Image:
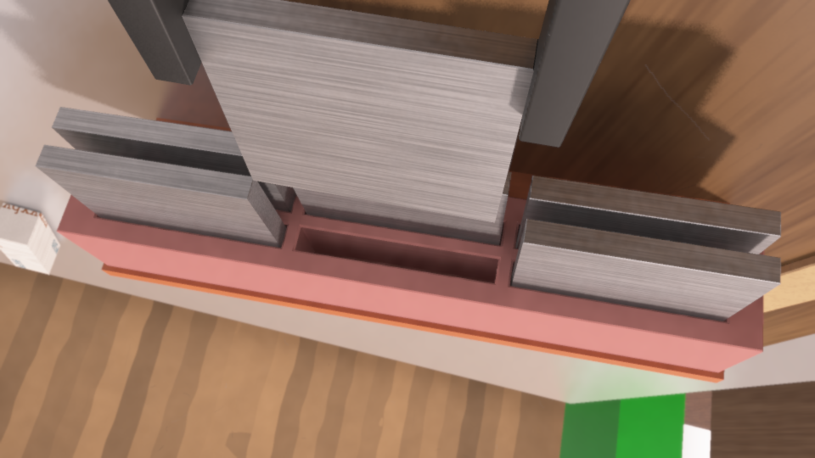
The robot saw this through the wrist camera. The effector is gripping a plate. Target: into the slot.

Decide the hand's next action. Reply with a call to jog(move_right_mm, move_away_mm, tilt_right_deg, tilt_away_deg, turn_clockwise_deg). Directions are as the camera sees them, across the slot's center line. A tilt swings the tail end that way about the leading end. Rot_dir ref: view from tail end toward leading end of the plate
jog(1.1, -2.7, -4, -3, 0)
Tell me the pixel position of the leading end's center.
(375, 189)
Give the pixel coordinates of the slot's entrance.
(395, 253)
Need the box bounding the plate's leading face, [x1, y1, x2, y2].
[253, 157, 498, 223]
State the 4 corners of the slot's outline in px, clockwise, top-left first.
(300, 226), (498, 258), (495, 282), (294, 249)
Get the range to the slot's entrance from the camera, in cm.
20.3 cm
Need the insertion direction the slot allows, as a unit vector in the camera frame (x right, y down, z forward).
[0.06, 0.36, 0.93]
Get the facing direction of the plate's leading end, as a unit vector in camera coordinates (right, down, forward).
[0.01, 0.42, 0.91]
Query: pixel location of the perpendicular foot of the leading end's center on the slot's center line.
(381, 198)
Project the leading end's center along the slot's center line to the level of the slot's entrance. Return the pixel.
(389, 246)
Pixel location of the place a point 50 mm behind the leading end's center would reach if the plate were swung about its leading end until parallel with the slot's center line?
(344, 70)
